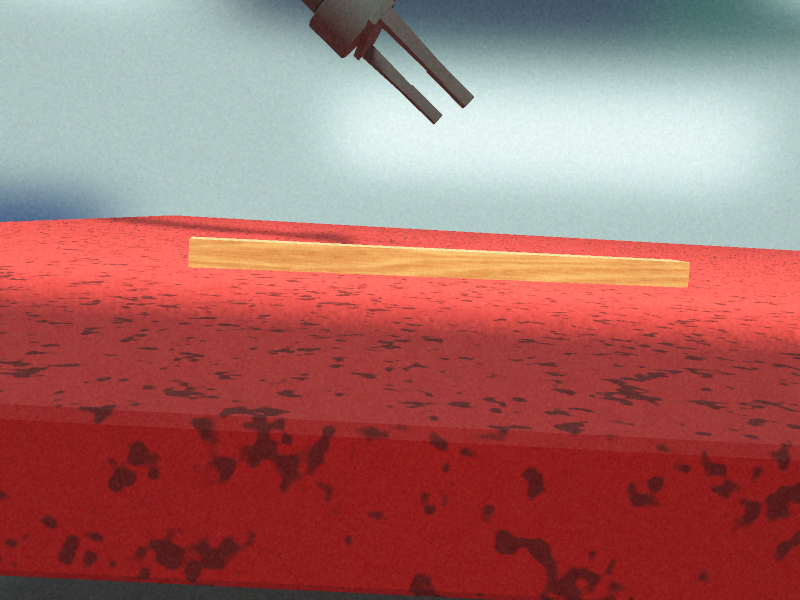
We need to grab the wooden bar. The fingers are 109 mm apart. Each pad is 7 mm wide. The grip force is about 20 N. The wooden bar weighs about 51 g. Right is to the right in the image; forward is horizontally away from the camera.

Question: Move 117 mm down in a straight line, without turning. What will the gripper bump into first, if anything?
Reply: The table
